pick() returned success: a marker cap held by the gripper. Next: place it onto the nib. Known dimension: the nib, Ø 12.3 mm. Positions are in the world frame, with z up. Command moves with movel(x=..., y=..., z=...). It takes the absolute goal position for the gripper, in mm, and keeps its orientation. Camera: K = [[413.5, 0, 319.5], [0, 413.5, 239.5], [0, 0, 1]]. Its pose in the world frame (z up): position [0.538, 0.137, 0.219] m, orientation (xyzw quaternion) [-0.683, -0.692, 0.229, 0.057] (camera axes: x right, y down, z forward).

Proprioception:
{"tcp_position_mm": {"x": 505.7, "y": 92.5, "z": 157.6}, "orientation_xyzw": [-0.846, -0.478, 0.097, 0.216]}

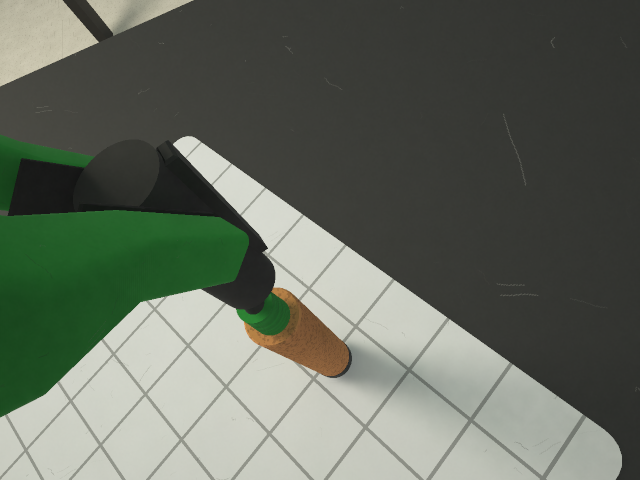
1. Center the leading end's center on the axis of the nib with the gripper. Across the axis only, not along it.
movel(x=508.6, y=89.5, z=157.6)
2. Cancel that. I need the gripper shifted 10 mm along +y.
movel(x=505.7, y=102.5, z=157.6)
